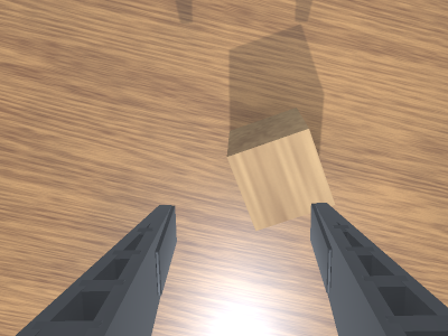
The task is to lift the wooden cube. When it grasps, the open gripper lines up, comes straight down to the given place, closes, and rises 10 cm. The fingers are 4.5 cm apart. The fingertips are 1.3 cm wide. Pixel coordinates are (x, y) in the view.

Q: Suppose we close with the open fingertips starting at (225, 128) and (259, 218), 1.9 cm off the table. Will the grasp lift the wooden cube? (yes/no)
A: yes
